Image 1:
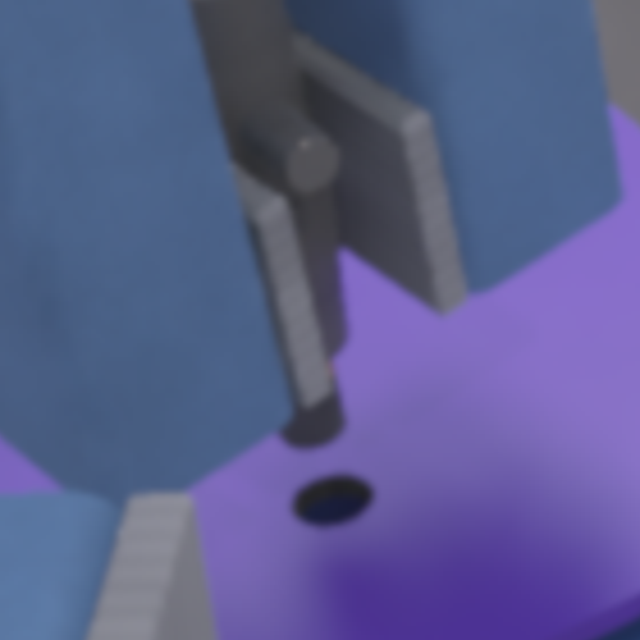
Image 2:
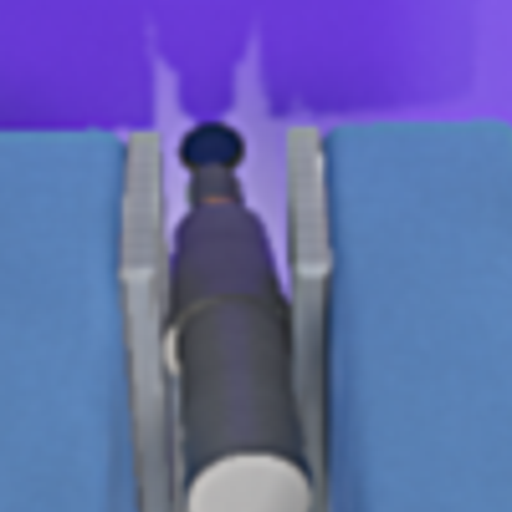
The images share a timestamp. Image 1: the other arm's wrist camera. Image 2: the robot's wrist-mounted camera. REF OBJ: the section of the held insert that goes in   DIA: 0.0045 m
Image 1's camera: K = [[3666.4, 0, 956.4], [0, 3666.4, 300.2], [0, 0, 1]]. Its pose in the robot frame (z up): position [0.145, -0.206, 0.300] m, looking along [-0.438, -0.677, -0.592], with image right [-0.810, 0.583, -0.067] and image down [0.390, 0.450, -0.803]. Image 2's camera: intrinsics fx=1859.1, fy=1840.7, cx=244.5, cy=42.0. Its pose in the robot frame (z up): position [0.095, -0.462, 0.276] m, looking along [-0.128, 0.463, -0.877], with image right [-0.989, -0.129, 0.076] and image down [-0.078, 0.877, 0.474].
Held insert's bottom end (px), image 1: [312, 429]
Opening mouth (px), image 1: [332, 500]
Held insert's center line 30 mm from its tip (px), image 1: [226, 36]
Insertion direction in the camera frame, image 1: [0.07, 0.80, 0.59]
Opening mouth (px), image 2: [211, 150]
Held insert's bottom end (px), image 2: [213, 188]
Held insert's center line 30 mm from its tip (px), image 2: [243, 447]
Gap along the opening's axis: 5.9 mm
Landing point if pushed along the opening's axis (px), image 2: [209, 148]
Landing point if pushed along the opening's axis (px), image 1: [328, 500]
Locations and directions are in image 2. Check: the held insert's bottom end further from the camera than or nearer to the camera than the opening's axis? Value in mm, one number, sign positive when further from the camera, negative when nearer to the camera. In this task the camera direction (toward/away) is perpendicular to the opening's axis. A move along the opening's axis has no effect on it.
-0.2
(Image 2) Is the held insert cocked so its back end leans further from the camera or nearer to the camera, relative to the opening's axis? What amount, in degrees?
0°
